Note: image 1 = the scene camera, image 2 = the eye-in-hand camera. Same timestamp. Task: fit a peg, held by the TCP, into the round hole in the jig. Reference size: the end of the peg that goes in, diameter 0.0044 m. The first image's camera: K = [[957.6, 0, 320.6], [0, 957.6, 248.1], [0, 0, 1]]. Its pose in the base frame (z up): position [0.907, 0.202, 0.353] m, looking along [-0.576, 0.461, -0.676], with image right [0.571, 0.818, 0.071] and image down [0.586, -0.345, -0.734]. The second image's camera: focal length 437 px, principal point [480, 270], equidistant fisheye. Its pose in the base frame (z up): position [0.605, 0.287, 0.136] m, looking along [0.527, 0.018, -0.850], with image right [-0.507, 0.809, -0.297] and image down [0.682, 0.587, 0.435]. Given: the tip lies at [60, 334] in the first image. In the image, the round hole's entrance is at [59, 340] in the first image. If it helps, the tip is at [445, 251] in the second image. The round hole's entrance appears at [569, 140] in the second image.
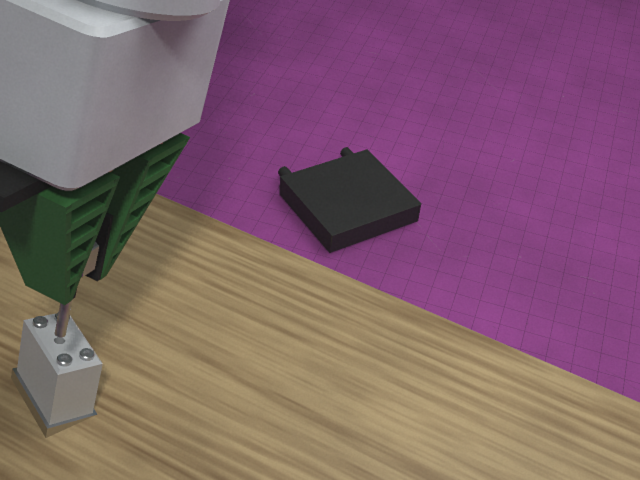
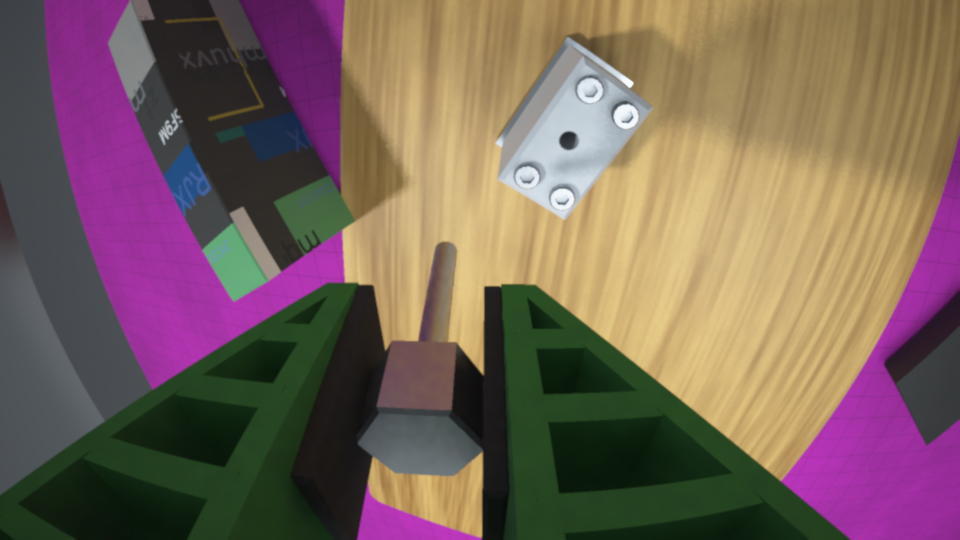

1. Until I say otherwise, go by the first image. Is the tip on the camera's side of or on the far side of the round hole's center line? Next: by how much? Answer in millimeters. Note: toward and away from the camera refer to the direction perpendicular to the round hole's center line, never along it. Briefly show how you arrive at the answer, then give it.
The first image: tip at [60, 334], round hole at [59, 340]
The second image: tip at [445, 251], round hole at [569, 140]
Let g be the gap along the axis, d the offset away from the first image's camera, and s the offset to the right in the first image
s ≈ -0.1 mm
In the first image it looks 2.5 mm out along the axis: 0.75 g + 0.66 d = 2.5
In the second image it looks -28.3 mm across the axis (right is positive): 0.99 d + 0.14 s = -28.3
Solving: g = 28.5 mm, d = -28.6 mm
Answer: Camera's side, 28.6 mm

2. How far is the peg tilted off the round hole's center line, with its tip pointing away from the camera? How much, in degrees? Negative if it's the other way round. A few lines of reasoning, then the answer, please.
If it were straight, the peg would be seen about 49° from end-on
It's seen about 53° from end-on
Its tail end leans 53 - 49 = 4° away from the camera, so its tip points towards the camera
Answer: -4
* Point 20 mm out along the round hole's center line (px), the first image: [65, 305]
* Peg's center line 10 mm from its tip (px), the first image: [64, 313]
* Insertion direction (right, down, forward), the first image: [-0.27, 0.80, 0.54]
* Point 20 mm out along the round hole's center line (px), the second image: [579, 172]
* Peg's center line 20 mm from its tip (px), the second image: [436, 318]
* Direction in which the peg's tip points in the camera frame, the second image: [0.01, -0.55, 0.83]
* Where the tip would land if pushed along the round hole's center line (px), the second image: [463, 189]
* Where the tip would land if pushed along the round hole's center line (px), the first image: [51, 386]

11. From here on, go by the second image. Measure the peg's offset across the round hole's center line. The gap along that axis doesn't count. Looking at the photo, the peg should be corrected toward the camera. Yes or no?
Yes

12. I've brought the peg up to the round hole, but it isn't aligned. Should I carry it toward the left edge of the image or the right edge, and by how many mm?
The right edge, 24.7 mm

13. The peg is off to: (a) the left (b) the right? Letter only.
a
